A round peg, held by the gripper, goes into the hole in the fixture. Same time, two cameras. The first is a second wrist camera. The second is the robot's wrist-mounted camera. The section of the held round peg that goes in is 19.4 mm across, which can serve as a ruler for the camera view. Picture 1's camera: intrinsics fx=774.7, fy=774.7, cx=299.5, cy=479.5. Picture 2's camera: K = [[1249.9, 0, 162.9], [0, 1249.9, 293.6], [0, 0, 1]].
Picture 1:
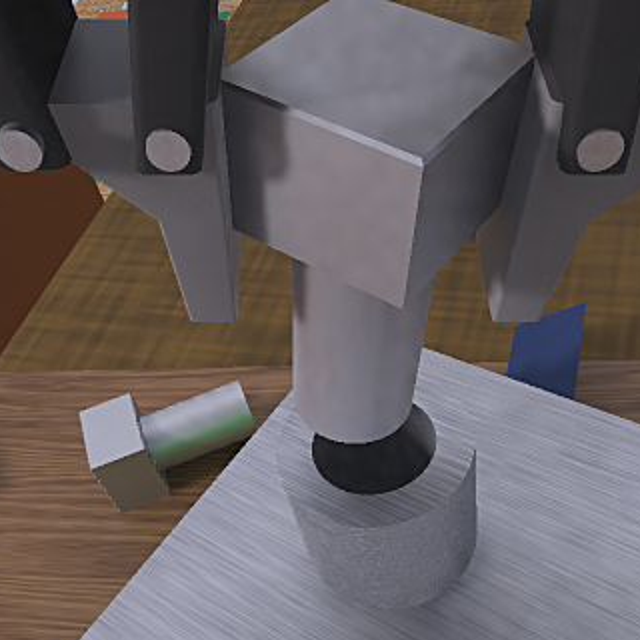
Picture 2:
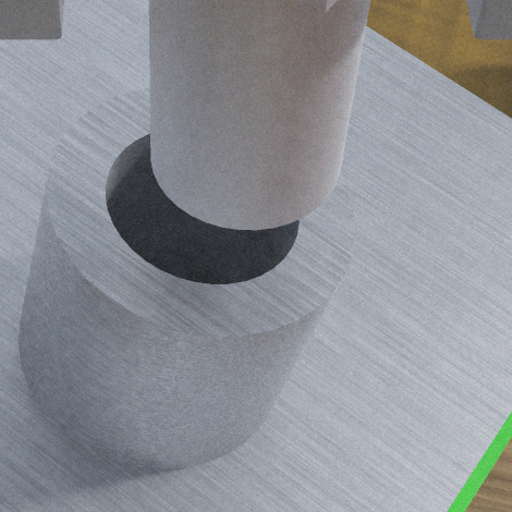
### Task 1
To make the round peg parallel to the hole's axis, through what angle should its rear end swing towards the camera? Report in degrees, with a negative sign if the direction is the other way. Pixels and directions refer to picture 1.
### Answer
-1.5

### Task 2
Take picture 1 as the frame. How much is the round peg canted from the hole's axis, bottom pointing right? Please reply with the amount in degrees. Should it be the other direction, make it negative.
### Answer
-11.0

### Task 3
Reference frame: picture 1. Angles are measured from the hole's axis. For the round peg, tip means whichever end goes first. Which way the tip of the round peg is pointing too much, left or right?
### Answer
It points too much to the left.

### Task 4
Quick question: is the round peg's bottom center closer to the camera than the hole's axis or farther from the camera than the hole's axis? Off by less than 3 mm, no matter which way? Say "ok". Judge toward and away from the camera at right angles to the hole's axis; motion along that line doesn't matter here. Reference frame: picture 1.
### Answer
ok

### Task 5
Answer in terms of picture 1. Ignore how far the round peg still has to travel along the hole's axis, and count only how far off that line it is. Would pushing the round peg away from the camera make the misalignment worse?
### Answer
Yes

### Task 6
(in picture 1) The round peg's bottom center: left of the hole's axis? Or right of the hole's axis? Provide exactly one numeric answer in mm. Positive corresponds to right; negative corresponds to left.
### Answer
-1.8

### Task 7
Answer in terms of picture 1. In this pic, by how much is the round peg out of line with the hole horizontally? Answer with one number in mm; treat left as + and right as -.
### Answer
+1.8 mm
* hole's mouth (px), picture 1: [373, 442]
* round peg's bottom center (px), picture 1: [352, 396]
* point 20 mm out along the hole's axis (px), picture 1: [357, 362]
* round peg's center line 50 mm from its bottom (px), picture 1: [377, 97]
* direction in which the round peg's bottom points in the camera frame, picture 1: [0.00, 0.57, 0.82]
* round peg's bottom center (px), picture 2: [245, 155]
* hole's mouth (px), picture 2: [203, 202]
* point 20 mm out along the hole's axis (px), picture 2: [248, 73]
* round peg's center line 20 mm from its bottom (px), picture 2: [258, 4]
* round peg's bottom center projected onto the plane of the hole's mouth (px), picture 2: [222, 217]
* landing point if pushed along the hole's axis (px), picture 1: [360, 435]
